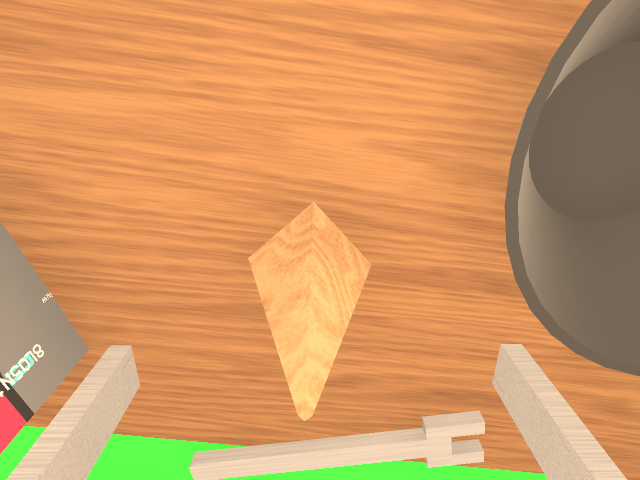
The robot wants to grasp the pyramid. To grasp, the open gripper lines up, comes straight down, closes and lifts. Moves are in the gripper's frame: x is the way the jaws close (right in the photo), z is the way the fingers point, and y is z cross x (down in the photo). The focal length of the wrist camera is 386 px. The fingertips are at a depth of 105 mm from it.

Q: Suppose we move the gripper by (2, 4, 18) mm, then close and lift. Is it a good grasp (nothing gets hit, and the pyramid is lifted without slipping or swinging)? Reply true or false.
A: true

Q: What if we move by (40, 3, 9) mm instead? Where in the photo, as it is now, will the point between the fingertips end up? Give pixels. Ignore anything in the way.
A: (450, 348)

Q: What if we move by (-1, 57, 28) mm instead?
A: (313, 429)

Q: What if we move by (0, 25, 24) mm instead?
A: (316, 372)
